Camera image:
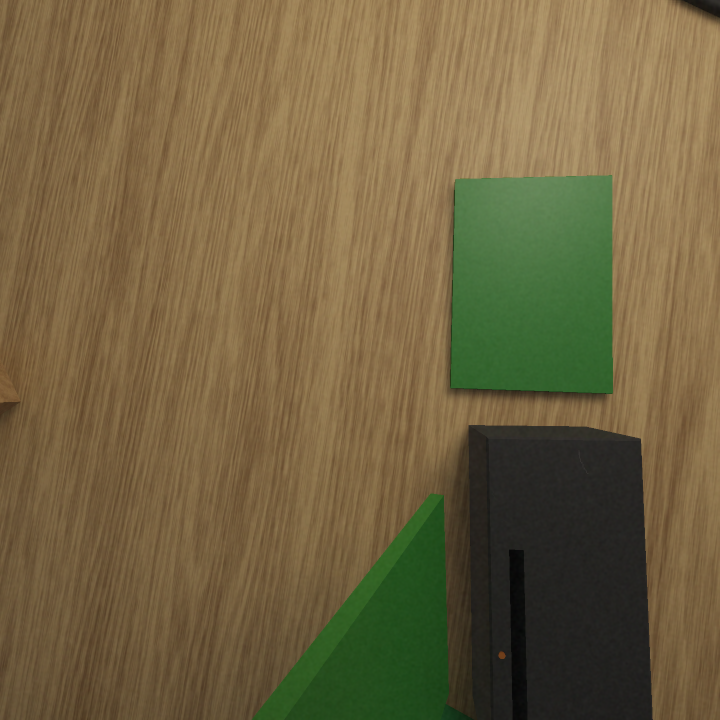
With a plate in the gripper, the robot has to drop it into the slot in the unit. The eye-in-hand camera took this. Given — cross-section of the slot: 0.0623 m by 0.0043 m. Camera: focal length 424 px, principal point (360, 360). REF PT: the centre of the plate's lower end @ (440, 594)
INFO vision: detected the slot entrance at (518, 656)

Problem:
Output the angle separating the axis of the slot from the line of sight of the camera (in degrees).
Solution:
32
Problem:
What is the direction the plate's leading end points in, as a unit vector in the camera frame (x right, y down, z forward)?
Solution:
[0.45, -0.10, 0.89]
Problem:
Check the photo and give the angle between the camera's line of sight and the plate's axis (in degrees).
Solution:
38
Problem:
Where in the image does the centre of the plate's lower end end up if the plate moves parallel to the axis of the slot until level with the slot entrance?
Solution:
(438, 585)
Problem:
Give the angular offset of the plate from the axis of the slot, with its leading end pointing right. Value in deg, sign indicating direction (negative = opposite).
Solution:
+22
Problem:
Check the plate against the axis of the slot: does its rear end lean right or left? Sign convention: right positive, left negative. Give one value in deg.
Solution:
-22
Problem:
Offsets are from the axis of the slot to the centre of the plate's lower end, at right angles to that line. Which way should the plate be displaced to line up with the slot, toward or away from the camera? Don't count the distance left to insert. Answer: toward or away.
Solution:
away
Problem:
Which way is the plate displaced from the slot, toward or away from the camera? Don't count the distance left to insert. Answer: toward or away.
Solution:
toward
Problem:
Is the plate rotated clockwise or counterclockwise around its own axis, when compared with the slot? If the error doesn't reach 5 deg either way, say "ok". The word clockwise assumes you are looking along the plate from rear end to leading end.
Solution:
ok
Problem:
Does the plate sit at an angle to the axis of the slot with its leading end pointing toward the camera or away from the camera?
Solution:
toward
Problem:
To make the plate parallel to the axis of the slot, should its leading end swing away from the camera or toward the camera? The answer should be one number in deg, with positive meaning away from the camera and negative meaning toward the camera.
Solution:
+4
